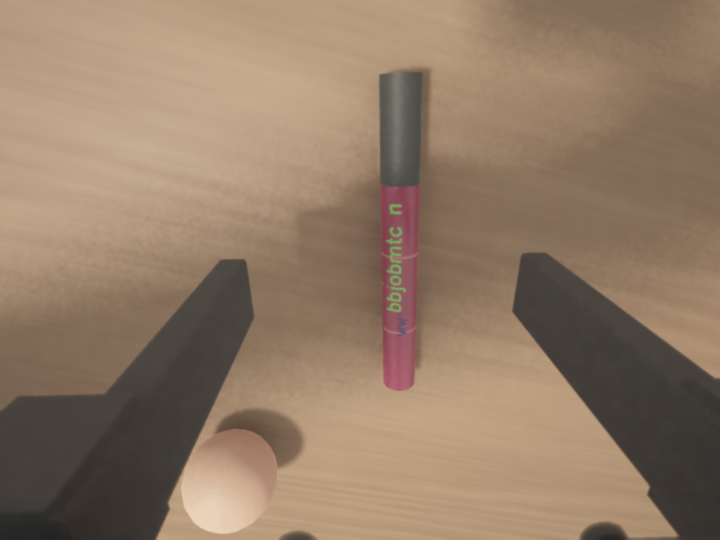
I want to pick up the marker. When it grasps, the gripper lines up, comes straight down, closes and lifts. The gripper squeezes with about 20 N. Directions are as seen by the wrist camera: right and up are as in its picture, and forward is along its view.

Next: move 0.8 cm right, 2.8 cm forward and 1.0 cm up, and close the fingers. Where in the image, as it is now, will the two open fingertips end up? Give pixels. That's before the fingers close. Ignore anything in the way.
(288, 263) and (507, 258)

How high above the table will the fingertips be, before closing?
1.5 cm

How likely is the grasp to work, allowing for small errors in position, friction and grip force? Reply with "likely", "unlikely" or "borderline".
unlikely

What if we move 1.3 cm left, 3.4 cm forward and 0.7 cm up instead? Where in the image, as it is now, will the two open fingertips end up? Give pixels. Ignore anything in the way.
(244, 270) and (456, 265)

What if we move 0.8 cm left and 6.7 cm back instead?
(91, 308) and (626, 296)
